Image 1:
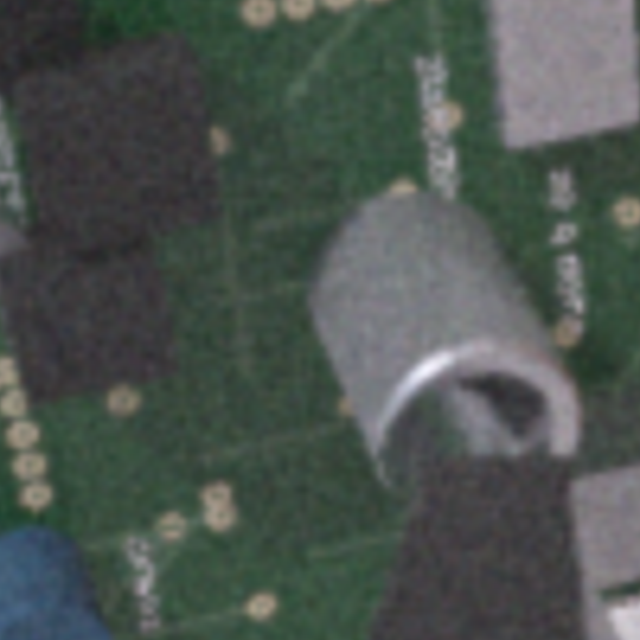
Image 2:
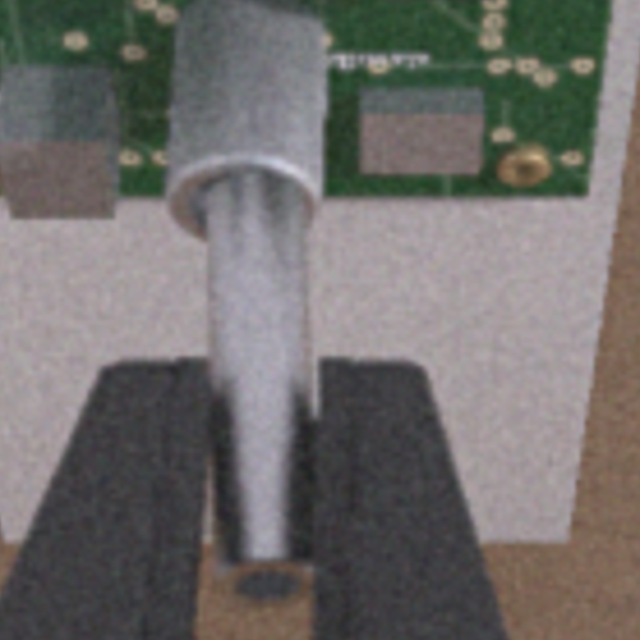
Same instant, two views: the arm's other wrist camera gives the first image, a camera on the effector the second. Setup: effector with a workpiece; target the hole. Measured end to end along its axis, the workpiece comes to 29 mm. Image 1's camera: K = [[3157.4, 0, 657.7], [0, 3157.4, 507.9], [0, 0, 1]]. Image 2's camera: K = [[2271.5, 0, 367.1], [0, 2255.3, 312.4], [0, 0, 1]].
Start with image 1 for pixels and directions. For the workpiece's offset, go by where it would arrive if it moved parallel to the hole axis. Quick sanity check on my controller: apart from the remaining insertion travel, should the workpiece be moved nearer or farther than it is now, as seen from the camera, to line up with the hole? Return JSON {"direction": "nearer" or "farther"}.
{"direction": "farther"}
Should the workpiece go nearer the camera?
No
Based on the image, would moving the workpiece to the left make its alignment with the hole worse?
Yes
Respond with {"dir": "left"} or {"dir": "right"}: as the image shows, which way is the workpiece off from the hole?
{"dir": "left"}
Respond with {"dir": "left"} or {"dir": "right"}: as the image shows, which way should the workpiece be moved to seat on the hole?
{"dir": "right"}
